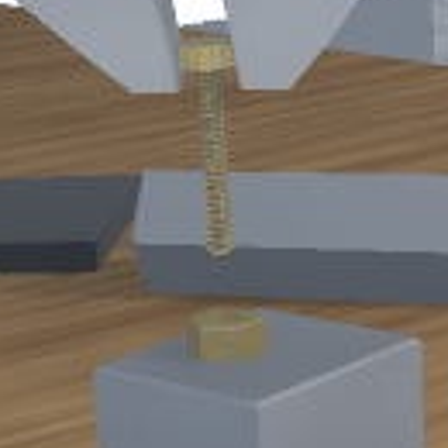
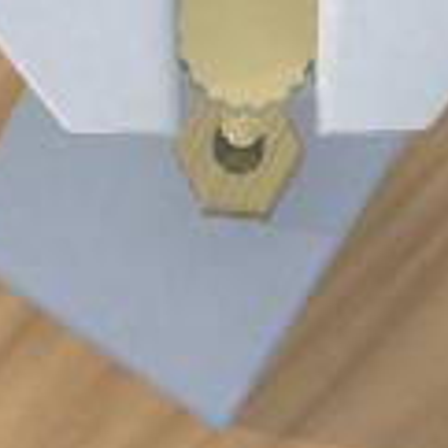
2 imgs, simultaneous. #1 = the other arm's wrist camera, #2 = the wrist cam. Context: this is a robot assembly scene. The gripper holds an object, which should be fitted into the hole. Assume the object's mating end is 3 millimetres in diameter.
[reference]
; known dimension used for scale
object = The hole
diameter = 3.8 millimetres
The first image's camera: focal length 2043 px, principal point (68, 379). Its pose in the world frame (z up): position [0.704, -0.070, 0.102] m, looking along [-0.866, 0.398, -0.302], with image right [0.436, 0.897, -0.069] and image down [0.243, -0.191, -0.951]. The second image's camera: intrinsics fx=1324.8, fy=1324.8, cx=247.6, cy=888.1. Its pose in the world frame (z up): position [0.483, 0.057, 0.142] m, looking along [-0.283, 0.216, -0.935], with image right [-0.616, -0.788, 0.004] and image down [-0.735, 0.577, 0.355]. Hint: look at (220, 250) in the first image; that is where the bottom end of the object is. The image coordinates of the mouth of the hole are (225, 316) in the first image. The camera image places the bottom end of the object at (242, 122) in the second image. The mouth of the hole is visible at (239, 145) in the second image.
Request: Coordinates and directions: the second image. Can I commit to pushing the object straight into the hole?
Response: Yes. It's lined up and straight, so guide it straight in.
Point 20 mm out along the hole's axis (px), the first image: (218, 153)
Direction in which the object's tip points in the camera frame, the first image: [0.08, 0.95, 0.30]
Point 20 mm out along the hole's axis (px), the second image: (238, 88)
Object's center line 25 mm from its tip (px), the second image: (247, 25)
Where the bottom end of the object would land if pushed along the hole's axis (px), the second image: (242, 143)
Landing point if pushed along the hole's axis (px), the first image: (224, 317)
